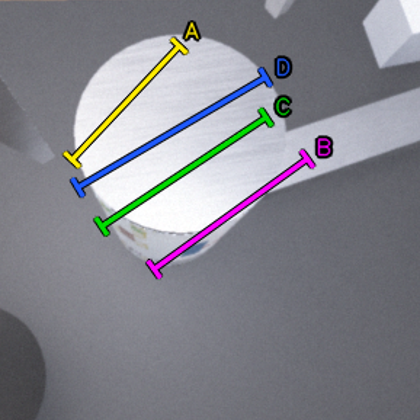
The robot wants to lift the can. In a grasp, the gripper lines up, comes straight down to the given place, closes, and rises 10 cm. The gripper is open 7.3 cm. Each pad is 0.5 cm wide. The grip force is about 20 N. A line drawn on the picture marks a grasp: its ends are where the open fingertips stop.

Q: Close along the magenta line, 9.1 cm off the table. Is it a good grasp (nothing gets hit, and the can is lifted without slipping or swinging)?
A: No.
